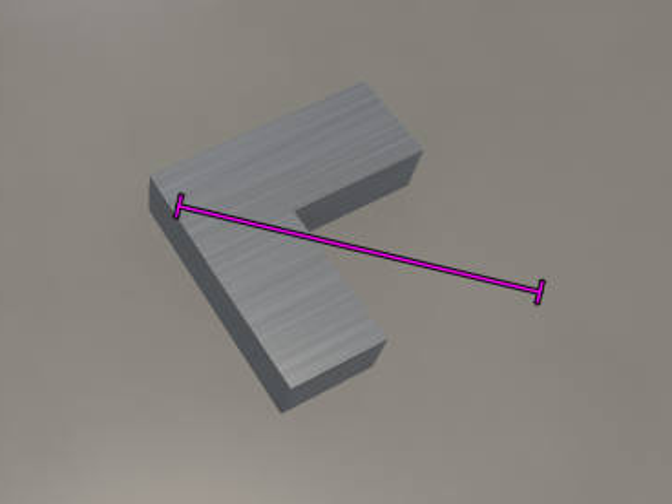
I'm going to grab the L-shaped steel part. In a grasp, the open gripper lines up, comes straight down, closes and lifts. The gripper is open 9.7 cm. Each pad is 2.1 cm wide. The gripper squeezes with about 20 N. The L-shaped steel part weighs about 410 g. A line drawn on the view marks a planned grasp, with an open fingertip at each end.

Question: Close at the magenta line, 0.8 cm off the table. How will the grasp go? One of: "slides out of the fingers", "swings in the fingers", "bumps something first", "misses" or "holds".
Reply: bumps something first
